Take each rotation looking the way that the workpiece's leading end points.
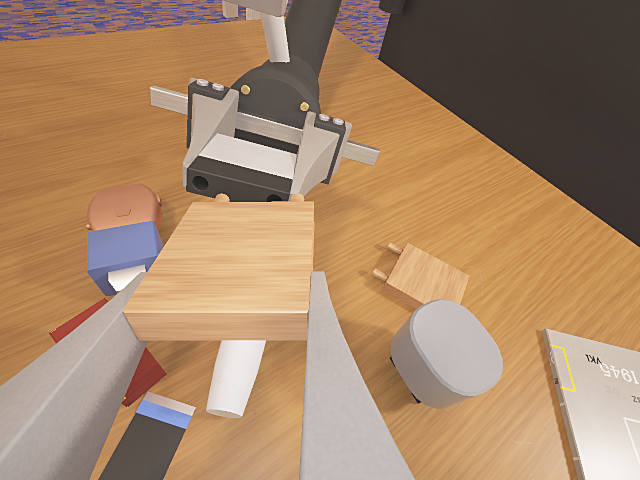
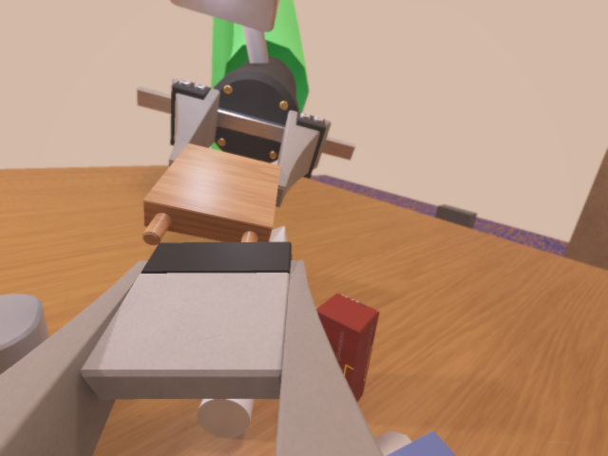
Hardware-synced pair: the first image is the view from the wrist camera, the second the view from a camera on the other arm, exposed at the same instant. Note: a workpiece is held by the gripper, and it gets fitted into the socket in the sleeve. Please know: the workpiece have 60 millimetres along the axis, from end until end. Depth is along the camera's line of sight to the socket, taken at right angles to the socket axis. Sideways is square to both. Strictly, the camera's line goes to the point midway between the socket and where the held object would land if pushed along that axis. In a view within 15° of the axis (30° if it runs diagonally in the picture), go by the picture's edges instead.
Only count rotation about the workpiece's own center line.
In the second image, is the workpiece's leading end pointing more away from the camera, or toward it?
Toward
